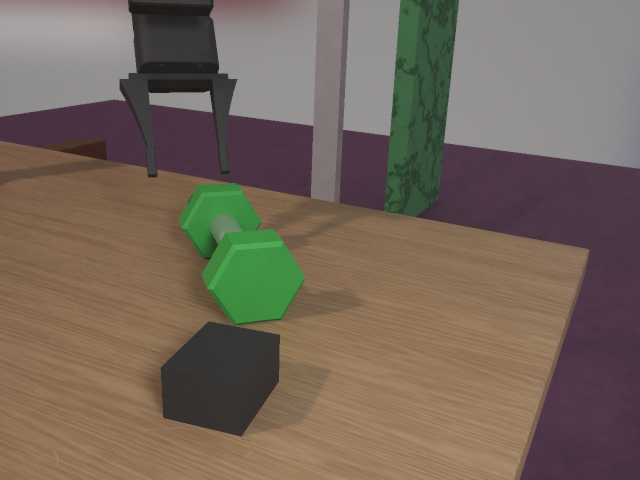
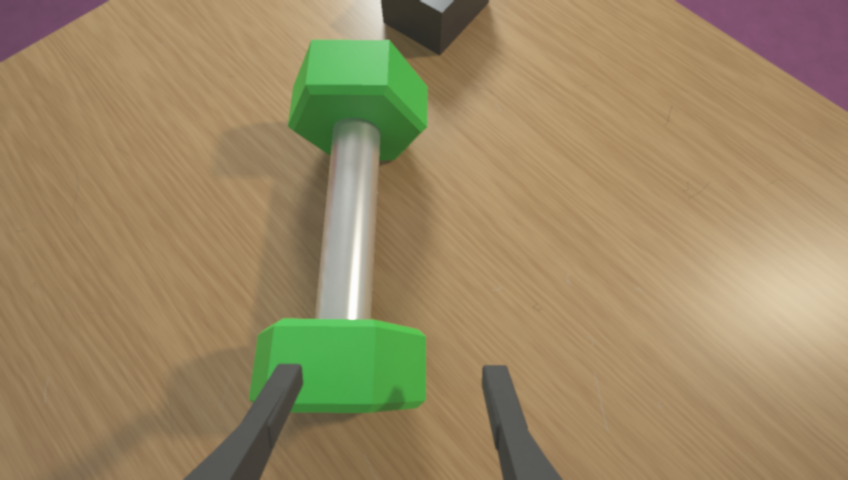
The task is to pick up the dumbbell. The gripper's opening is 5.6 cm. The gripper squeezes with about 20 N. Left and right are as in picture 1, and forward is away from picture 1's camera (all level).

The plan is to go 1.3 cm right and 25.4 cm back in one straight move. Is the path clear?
Yes.
